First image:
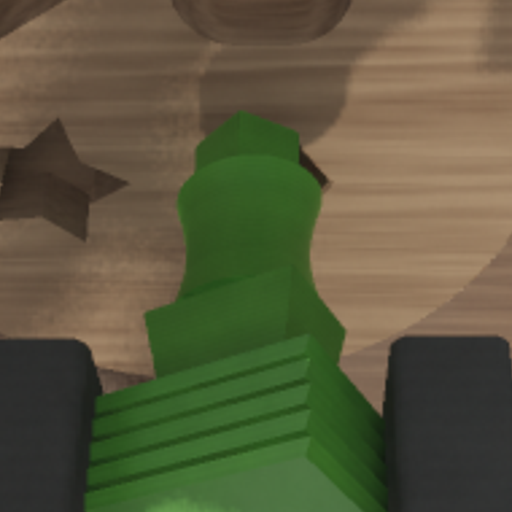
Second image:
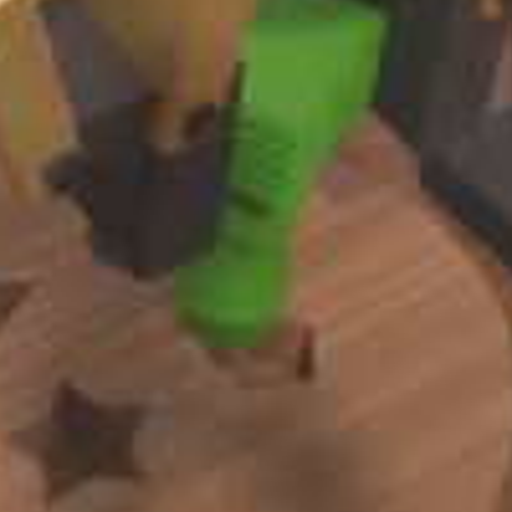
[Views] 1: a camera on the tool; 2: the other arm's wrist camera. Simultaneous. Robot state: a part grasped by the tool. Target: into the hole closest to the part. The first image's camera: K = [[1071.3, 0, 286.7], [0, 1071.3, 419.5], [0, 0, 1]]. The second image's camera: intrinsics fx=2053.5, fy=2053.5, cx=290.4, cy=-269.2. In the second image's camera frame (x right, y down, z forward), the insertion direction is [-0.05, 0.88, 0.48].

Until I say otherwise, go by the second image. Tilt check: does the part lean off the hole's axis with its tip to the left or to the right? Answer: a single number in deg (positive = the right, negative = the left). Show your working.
Tip at [225, 319]
30 mm back along its center line: [253, 145]
If it were straight, that would be at [235, 130]
The difference has a component of 18.8 px to the right
At about 8.6 px/mm, that's 18.8 / 8.6 = 2.2 mm
Its back end leans asin(2.2 / 30) = 4° that way, so its tip points to the left
So: -4

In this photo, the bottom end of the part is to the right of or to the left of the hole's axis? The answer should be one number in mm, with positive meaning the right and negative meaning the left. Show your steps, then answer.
Tip at [225, 319], hole at [264, 348]
Gap along the axis ≈ 1.0 mm
Pushed straight in, it lands at [225, 325]
Its miss has a component of 40.2 px to the left
Scale that way ≈ 8.11 px/mm
Offset = 40.2 / 8.11 = 5.0 mm
So: -5.0

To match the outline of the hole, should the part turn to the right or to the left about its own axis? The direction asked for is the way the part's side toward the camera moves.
Left

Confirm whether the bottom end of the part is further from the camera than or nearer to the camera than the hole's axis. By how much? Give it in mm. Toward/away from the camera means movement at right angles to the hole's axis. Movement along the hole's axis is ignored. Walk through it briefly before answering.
The second image: tip at [225, 319], hole at [264, 348]
The first image: tip at [250, 148], hole at [268, 182]
Let g be the gap along the axis, d the offset away from the second image's camera, and s the offset to the right in the second image
s ≈ -5.0 mm
In the second image it looks 3.1 mm out along the axis: 0.7 g + 0.71 d + 0.01 s = 3.1
In the first image it looks -3.7 mm out along the axis: 0.65 g - 0.63 d + 0.43 s = -3.7
Solving: g = 1.0 mm, d = 3.5 mm
So: Further, 3.5 mm

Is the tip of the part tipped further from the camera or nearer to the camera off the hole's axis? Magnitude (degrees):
Further, 5°

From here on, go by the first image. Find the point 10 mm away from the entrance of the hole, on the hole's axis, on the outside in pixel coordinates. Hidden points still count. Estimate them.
[266, 242]

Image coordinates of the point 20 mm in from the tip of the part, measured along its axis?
[247, 289]

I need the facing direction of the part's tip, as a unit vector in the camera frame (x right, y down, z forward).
[0.00, -0.86, 0.51]

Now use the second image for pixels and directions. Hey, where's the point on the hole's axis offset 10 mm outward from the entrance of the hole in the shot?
[268, 287]

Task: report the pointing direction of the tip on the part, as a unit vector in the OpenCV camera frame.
[-0.13, 0.83, 0.55]

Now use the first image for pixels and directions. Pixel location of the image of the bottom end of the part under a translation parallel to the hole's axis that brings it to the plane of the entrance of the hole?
[250, 143]
